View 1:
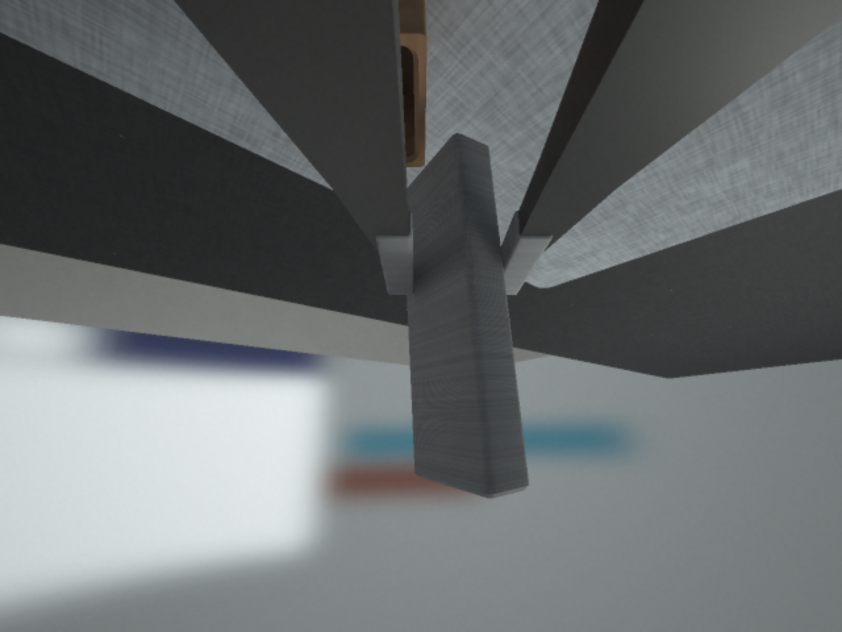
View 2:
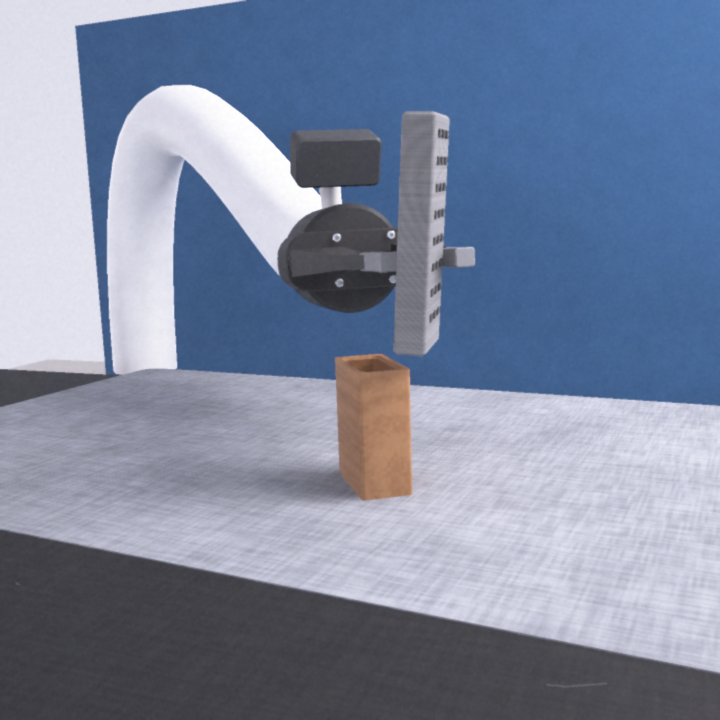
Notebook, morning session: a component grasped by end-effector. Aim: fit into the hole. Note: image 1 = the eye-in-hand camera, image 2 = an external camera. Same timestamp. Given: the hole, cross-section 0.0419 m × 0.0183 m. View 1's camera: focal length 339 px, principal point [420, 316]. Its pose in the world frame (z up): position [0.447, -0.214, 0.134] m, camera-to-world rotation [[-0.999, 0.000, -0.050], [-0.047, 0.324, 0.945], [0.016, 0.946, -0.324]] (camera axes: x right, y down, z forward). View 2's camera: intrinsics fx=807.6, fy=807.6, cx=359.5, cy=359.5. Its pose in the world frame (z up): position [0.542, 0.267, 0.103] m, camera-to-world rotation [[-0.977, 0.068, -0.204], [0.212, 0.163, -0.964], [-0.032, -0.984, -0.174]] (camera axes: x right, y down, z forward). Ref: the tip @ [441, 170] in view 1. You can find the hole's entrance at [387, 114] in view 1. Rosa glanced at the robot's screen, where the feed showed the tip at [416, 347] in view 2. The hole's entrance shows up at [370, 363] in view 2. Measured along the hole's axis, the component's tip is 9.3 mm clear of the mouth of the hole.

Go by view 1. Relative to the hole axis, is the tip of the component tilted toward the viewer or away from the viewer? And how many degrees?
5° toward
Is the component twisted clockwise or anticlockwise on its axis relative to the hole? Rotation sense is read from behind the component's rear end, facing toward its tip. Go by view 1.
Clockwise
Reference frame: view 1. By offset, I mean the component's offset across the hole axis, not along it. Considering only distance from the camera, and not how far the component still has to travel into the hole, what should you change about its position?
Move it closer to the camera
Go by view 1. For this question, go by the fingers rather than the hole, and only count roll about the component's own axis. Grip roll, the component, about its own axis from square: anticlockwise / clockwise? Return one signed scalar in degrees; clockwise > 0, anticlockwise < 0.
30
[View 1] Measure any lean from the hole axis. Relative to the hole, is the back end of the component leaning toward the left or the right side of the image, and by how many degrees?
Toward the right side, 2 degrees
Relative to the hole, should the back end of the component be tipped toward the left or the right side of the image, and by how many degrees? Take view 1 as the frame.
Toward the left side, 2 degrees
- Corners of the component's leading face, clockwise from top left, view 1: [456, 132], [485, 145], [430, 199], [404, 191]
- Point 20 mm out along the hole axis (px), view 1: [386, 160]
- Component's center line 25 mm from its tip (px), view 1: [446, 229]
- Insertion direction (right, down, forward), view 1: [-0.02, -0.95, 0.32]
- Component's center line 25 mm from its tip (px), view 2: [418, 296]
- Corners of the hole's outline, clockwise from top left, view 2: [343, 357], [376, 355], [400, 368], [364, 371]
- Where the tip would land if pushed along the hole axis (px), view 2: [417, 365]
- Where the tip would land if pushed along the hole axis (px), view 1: [440, 151]
